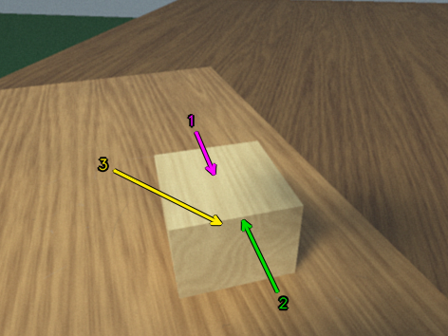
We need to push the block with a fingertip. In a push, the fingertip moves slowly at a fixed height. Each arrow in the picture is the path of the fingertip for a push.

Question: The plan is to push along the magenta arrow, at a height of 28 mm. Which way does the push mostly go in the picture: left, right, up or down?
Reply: down

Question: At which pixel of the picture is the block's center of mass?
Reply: (222, 212)

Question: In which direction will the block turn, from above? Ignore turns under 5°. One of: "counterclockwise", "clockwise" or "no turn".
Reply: no turn
